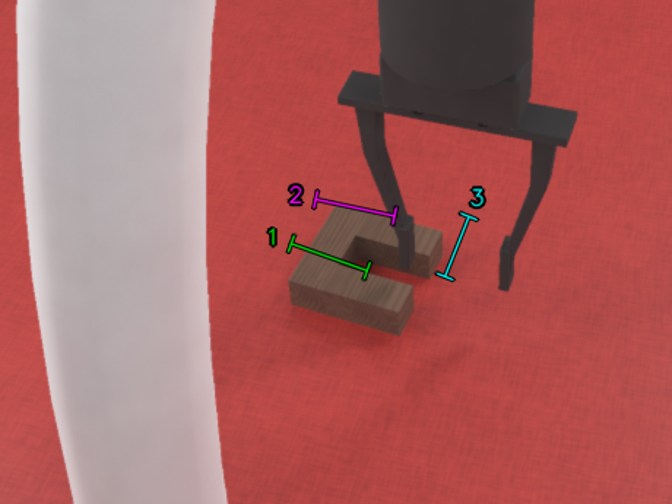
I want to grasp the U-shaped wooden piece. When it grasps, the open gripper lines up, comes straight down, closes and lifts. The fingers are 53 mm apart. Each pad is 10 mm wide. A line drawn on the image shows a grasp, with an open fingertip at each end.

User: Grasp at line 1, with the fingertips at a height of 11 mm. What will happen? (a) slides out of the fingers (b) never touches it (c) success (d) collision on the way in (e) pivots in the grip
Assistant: c
